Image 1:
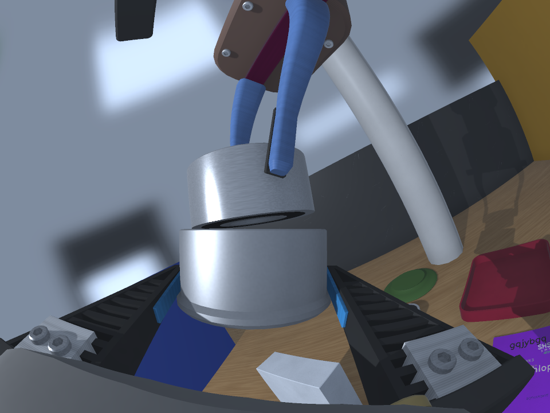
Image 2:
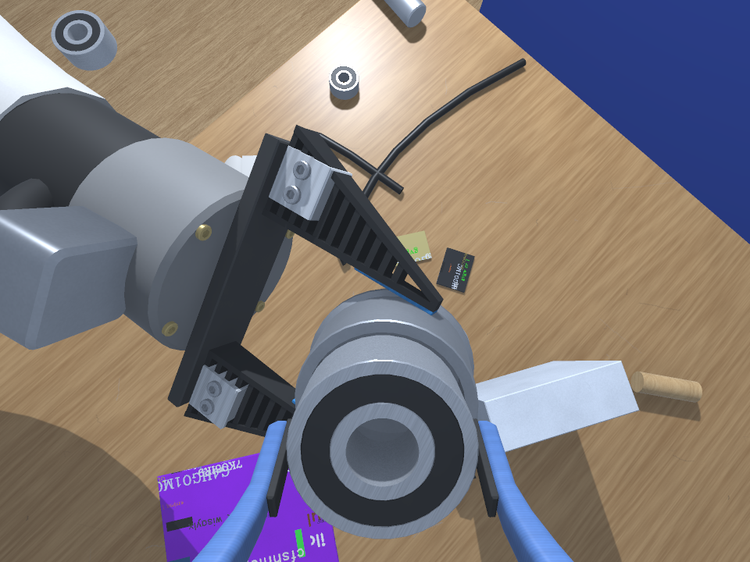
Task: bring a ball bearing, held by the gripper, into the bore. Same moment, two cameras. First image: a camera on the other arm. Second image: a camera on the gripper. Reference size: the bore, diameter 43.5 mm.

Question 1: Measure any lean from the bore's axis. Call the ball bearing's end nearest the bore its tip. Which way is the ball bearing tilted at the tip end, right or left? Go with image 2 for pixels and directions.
Left
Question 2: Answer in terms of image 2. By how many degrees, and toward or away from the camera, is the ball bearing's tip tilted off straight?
7 degrees, away from the camera.
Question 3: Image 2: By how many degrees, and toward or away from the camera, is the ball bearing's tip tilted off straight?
7 degrees, away from the camera.
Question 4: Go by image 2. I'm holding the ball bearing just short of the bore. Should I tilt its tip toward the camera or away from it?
Toward the camera.
